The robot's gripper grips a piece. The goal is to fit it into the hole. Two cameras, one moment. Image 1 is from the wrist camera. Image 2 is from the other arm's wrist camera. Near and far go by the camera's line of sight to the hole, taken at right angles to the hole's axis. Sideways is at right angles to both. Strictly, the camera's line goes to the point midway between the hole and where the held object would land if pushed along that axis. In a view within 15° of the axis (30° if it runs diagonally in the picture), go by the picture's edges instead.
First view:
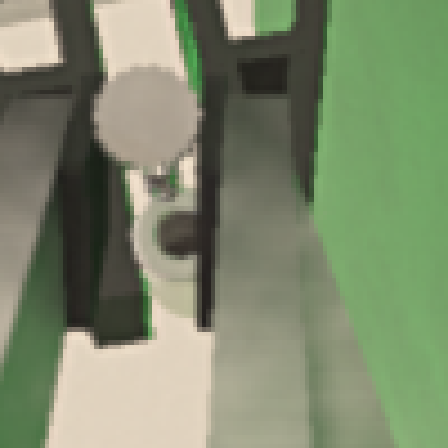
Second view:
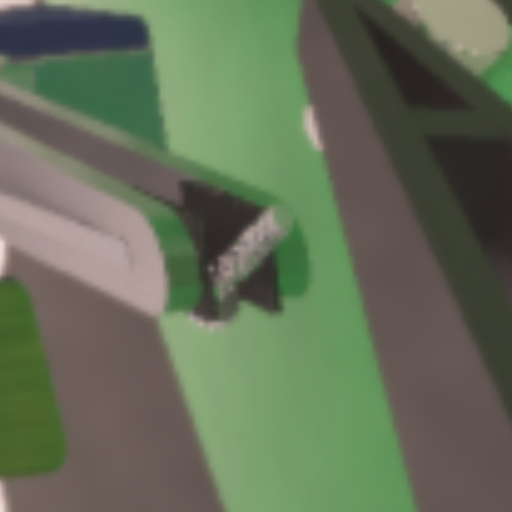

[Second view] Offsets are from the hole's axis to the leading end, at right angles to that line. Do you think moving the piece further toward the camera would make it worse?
Yes
